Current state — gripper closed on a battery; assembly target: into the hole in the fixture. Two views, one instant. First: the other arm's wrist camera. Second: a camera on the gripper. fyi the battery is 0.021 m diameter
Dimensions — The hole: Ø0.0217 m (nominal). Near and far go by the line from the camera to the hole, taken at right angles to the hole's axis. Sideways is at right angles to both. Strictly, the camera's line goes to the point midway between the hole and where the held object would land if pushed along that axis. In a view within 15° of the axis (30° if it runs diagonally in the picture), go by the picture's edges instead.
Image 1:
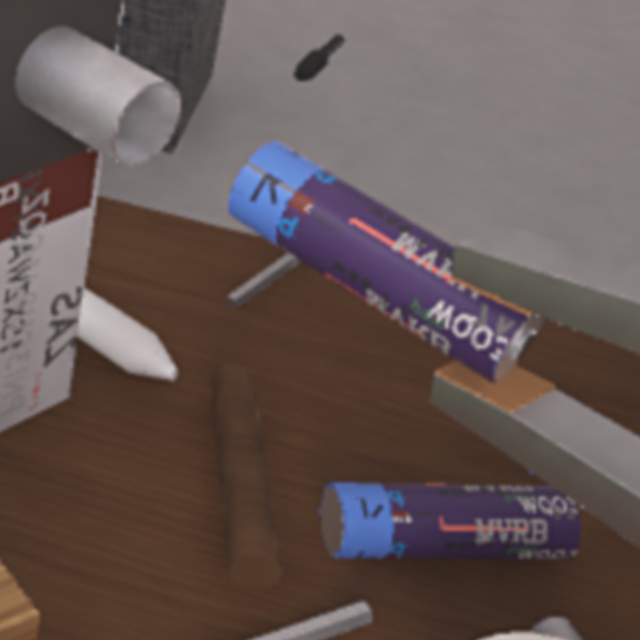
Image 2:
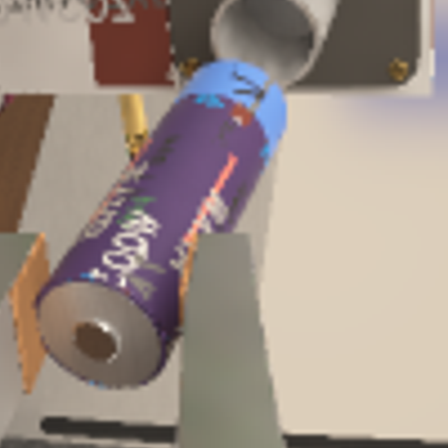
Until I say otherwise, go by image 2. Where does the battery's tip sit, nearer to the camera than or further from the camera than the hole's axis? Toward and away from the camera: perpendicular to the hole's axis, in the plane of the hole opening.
further

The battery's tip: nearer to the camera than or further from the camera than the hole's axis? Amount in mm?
further, 3.3 mm

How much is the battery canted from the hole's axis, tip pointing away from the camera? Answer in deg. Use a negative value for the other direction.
-8
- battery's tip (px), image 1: [254, 179]
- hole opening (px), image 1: [146, 125]
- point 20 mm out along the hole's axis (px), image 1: [204, 159]
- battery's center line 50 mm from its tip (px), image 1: [438, 292]
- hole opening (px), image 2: [264, 38]
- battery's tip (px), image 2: [235, 108]
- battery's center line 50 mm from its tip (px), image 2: [145, 256]
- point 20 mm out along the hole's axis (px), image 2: [247, 68]
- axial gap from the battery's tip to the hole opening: 32.7 mm
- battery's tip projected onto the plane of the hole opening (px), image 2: [265, 54]
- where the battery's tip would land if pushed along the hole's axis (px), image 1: [156, 121]
